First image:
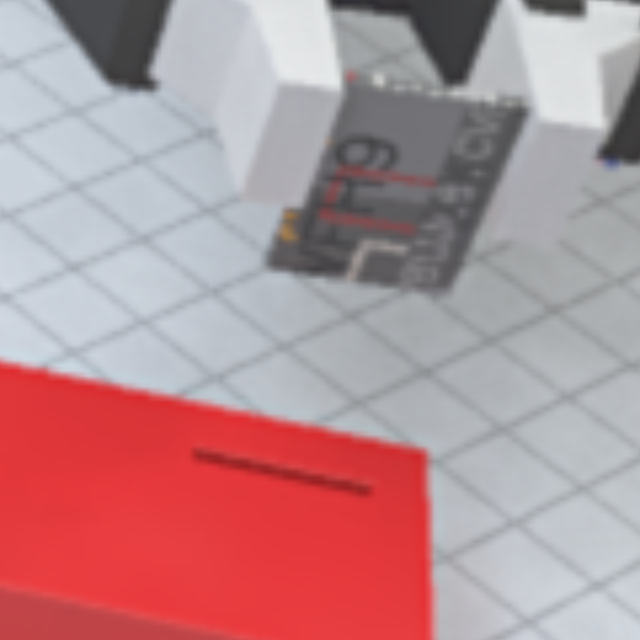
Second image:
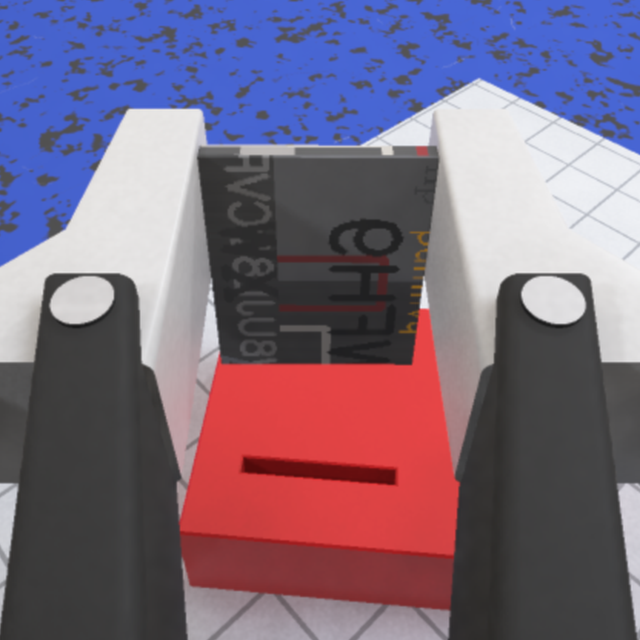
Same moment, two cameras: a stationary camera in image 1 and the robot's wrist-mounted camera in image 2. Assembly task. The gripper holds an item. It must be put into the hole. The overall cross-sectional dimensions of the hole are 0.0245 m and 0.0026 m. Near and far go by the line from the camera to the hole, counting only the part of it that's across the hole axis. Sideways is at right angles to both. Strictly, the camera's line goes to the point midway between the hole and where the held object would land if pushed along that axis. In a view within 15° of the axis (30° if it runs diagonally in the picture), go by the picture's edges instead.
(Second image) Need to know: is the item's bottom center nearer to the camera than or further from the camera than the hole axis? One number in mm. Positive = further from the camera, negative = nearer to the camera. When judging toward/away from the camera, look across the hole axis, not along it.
-2.9
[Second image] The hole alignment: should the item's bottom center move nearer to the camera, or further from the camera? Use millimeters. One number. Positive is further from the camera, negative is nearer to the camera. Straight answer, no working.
2.9
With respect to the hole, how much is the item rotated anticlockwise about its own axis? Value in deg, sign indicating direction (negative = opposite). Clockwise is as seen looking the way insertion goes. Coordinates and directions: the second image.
5
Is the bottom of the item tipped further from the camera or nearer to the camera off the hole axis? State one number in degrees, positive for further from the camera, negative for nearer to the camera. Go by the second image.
-2
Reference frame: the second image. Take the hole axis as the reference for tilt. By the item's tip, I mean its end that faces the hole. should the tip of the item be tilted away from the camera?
yes
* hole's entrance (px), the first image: (283, 471)
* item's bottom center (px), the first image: (355, 279)
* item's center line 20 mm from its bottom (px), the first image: (403, 162)
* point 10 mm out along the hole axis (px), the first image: (305, 417)
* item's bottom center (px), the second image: (316, 359)
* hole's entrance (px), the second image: (318, 470)
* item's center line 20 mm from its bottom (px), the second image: (317, 240)
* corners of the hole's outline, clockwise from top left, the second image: (243, 456), (396, 468), (396, 484), (240, 471)
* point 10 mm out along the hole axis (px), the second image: (318, 435)
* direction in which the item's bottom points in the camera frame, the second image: [-0.01, 0.79, 0.62]
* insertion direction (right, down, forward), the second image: [0.00, 0.76, 0.65]
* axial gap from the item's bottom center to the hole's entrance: 32.1 mm
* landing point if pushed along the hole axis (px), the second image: (316, 487)
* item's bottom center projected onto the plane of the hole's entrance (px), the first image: (284, 458)
